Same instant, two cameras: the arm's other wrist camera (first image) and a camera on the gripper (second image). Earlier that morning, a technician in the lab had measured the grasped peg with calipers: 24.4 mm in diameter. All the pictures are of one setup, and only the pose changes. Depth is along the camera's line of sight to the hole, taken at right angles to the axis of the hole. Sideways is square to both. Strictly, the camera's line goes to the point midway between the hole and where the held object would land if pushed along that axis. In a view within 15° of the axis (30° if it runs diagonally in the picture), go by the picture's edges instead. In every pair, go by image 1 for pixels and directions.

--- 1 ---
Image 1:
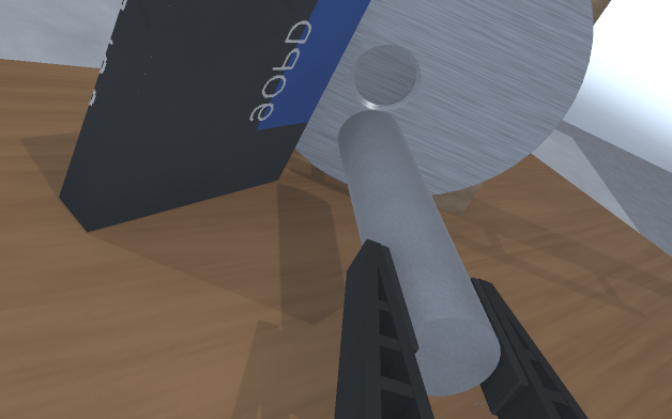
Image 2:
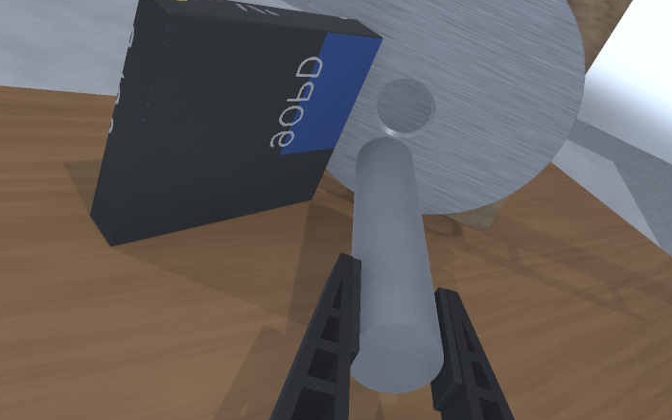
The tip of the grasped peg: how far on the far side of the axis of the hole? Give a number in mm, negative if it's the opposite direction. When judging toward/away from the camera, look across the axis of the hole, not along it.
+13.2

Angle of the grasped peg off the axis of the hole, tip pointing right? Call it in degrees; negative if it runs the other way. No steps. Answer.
-4.7

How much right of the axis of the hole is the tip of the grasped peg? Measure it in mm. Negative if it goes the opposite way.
-10.8

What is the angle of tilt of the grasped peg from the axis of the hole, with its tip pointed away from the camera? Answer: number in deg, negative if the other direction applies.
-3.5
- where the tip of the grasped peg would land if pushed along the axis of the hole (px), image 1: (365, 113)

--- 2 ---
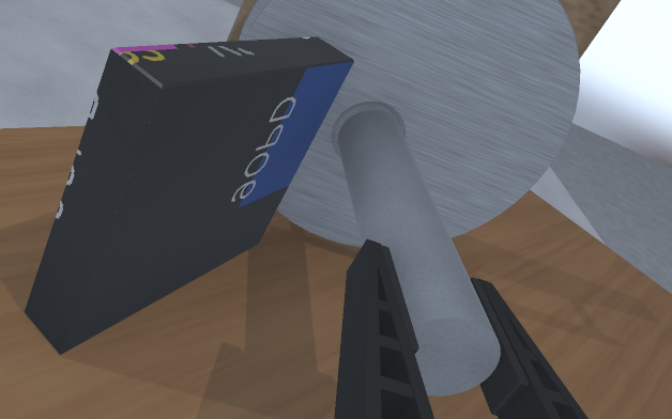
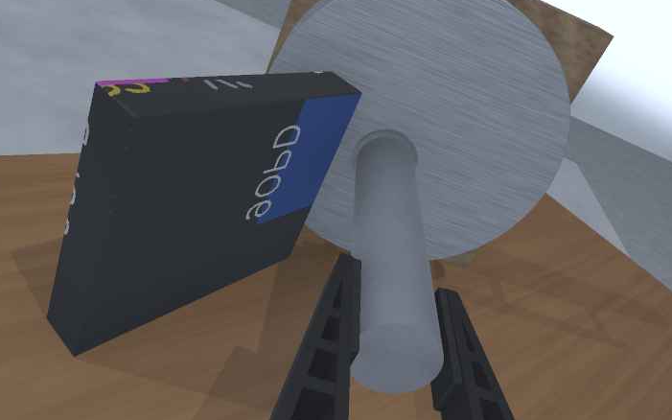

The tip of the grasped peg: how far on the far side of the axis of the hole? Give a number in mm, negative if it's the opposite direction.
0.0

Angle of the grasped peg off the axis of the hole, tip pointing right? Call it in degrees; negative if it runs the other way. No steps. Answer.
0.0

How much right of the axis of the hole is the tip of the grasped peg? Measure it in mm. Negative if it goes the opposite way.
0.0

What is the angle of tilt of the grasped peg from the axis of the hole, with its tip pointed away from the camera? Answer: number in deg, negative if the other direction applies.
0.0
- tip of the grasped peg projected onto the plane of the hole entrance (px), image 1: (368, 135)

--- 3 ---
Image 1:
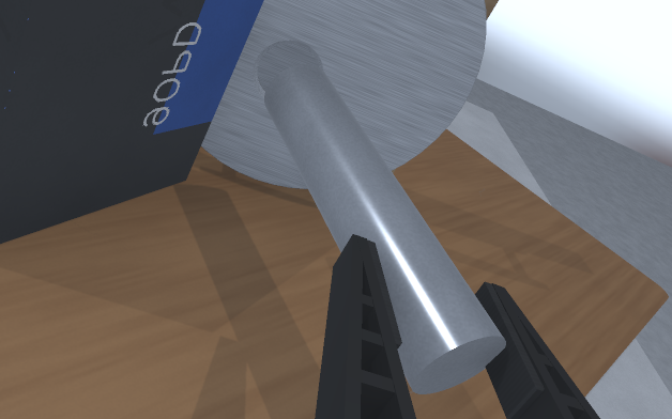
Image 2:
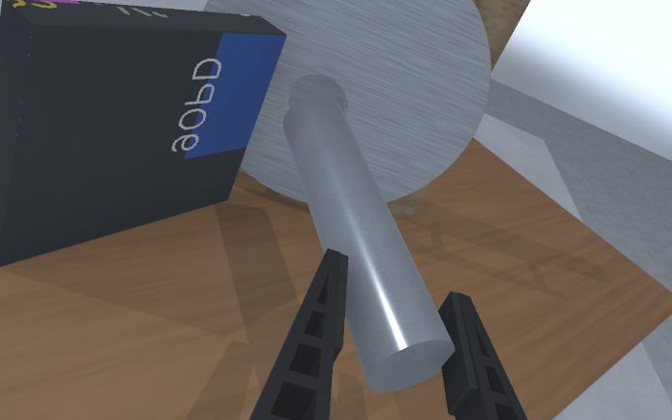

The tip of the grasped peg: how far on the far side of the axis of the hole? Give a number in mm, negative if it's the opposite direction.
-4.9

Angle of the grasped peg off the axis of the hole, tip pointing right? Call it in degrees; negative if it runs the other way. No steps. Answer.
-16.5

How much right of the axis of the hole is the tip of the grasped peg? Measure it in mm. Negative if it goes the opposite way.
+2.5

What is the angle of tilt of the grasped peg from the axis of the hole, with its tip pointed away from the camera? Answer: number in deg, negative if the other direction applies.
-18.5
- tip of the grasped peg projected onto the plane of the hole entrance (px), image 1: (292, 62)

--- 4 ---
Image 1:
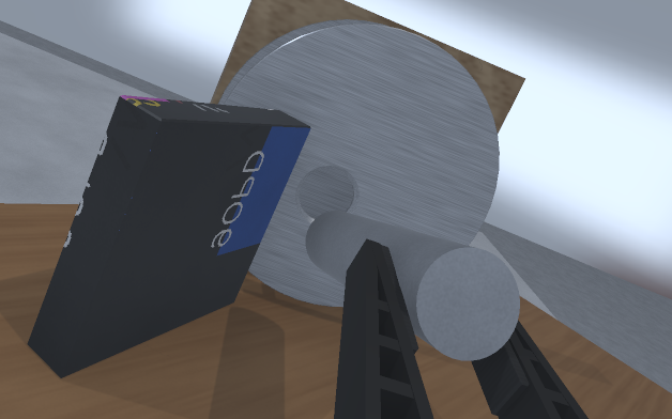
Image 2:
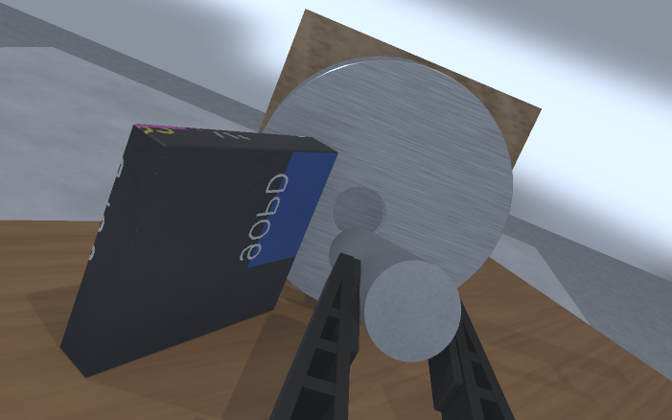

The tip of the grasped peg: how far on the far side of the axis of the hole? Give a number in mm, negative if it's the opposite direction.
+4.8

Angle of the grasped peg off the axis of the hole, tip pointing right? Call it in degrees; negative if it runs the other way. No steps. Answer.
-12.1

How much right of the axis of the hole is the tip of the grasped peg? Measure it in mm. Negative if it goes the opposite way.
-4.8

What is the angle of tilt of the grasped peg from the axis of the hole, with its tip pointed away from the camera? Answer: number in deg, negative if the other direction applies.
+13.9
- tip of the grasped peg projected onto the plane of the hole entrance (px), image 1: (321, 210)
